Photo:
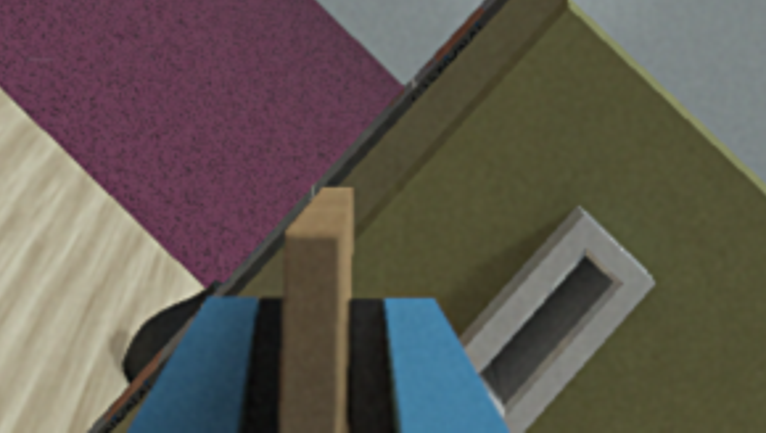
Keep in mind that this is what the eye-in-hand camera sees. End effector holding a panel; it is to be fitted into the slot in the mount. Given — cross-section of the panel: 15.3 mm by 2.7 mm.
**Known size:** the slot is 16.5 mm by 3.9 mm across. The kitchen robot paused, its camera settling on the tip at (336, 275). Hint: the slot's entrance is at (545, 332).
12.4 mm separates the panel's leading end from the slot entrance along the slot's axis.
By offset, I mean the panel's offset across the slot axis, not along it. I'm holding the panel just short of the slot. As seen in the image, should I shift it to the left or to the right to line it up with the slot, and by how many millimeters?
To the right, 18 mm
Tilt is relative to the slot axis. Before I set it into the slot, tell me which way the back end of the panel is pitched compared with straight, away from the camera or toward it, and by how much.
Toward the camera by 10.7°
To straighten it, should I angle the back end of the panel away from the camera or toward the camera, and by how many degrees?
Away from the camera, 10.7 degrees
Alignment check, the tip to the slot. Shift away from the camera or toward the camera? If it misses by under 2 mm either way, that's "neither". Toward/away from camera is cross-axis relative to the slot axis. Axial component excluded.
Away
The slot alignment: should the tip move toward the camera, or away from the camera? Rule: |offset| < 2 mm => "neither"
Away
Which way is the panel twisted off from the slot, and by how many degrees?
Counterclockwise, 42.9°
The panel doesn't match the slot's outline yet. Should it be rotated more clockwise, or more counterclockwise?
It should be rotated more clockwise.
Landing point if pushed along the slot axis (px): (337, 238)
